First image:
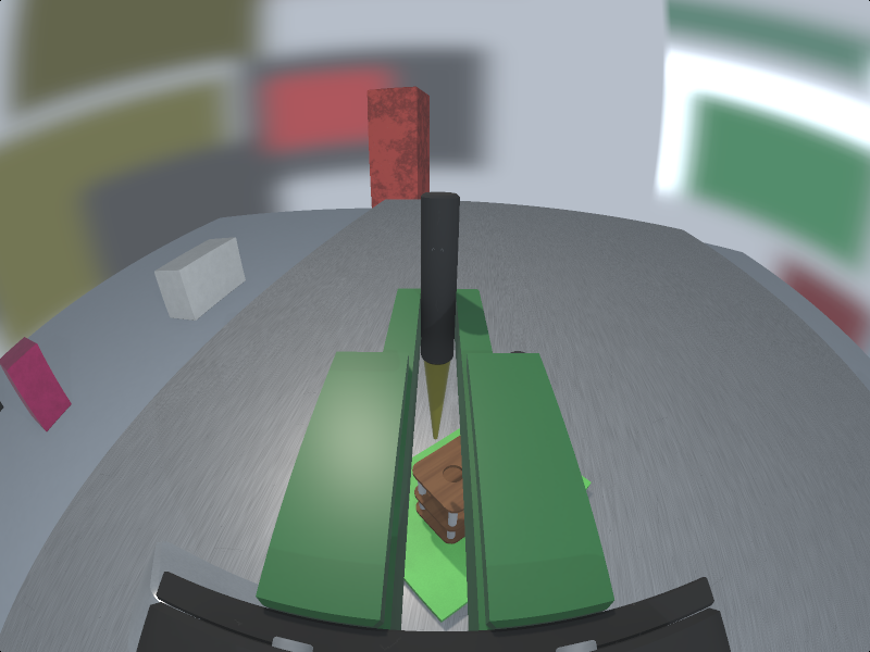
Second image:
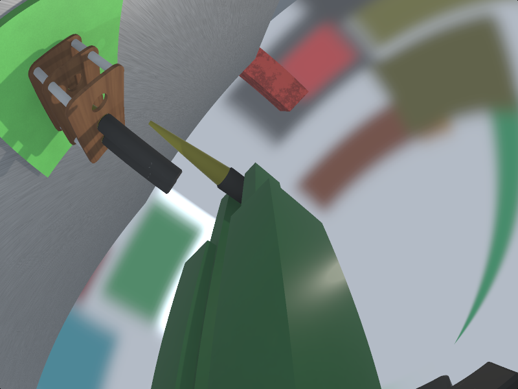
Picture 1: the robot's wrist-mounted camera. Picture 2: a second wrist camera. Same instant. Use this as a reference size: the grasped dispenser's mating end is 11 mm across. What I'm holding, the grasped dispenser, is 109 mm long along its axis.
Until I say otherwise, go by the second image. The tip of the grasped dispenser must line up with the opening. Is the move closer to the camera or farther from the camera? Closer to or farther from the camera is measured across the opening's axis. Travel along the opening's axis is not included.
Farther

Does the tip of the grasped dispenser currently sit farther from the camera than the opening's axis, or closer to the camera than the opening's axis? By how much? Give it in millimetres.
Closer, 6 mm

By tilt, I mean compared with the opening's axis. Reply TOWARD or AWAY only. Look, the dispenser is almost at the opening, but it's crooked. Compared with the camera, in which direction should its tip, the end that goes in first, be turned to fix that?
AWAY

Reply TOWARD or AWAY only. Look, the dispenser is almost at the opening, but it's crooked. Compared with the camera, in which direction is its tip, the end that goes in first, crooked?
TOWARD

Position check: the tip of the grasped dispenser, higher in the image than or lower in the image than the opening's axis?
Higher

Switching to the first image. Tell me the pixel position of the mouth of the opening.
(453, 473)

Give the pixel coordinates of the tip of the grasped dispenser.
(435, 437)

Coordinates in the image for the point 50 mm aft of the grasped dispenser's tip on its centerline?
(437, 349)

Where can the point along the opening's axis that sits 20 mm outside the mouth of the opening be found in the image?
(455, 452)

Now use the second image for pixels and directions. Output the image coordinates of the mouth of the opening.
(99, 102)

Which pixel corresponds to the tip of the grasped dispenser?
(149, 122)

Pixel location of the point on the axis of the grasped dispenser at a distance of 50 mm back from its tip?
(228, 180)

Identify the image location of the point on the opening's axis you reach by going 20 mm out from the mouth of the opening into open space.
(123, 121)

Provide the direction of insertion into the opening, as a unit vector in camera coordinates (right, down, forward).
[-0.75, -0.57, -0.34]

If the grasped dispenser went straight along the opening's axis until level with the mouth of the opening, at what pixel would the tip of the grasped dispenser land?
(104, 87)

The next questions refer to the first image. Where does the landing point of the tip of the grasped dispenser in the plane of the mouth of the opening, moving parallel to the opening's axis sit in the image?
(435, 476)

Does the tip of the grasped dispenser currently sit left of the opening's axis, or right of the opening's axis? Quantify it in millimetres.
Left, 10 mm
